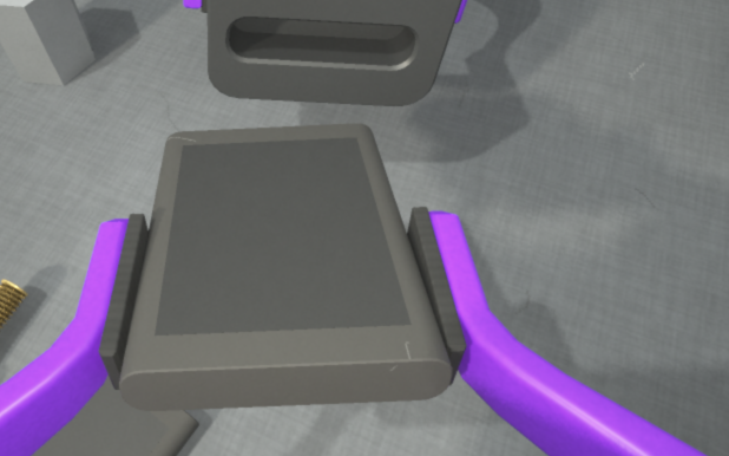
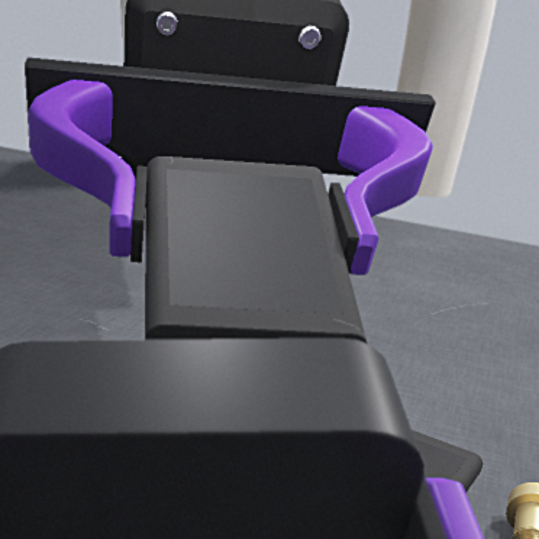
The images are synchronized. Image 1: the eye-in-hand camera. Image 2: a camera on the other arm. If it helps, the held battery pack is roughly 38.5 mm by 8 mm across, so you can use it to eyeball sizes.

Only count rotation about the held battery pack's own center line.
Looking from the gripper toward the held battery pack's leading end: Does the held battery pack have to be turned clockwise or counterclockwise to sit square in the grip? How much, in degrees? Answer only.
0 deg
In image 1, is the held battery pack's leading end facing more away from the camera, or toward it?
away
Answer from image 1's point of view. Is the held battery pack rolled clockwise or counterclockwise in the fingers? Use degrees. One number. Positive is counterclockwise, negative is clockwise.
0
